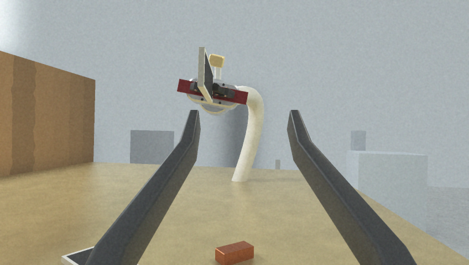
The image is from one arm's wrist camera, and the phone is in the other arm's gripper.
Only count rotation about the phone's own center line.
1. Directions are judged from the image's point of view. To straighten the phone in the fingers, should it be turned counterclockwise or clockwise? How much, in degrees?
Clockwise, 10°
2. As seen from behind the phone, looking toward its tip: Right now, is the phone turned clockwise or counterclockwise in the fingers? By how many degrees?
Clockwise, 10°
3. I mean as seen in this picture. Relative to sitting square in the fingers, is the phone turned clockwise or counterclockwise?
Counterclockwise
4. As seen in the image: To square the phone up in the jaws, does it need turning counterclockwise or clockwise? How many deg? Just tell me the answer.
Clockwise, 10°
